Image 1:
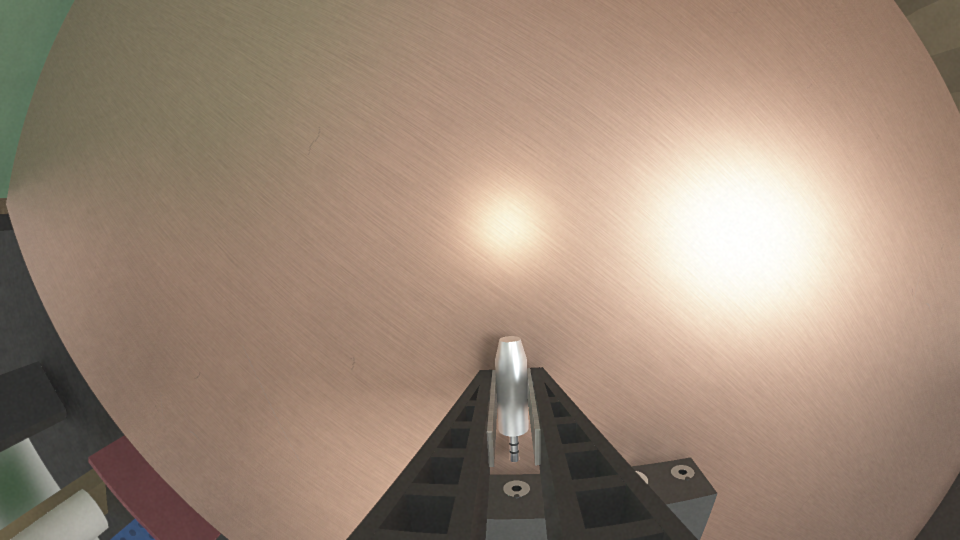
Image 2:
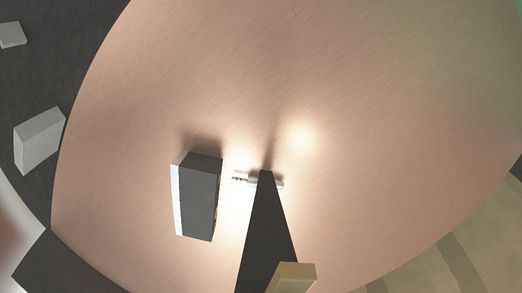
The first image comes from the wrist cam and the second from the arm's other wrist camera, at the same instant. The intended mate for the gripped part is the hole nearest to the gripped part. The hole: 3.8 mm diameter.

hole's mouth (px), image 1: (516, 488)
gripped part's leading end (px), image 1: (514, 460)
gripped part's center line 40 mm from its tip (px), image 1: (510, 360)
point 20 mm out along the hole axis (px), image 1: (517, 445)
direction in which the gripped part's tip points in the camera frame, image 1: [0.06, 0.99, 0.11]
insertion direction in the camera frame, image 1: [0.03, 0.99, 0.11]
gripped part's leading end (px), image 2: (231, 178)
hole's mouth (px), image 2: (219, 179)
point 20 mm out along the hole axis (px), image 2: (241, 183)
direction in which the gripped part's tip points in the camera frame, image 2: [-0.99, -0.16, -0.05]
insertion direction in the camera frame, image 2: [-0.98, -0.19, -0.06]
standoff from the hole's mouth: 10.4 mm
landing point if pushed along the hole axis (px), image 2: (220, 175)
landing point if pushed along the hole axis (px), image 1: (514, 482)

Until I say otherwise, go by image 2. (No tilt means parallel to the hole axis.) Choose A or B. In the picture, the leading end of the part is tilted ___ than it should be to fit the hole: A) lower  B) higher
A

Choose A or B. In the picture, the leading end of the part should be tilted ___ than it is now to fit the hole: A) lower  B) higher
B

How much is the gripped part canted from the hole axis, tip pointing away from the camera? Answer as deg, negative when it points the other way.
+1

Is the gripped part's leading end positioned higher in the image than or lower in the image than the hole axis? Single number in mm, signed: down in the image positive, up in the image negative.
-3.1

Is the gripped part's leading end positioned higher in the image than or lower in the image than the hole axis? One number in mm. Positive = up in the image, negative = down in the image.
+3.1

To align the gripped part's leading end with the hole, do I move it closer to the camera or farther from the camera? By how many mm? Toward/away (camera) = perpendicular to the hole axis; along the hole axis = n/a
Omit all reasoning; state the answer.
closer, 2.7 mm

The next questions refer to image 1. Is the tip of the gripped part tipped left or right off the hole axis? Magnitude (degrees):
right, 2°

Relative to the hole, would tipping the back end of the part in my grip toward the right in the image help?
Yes
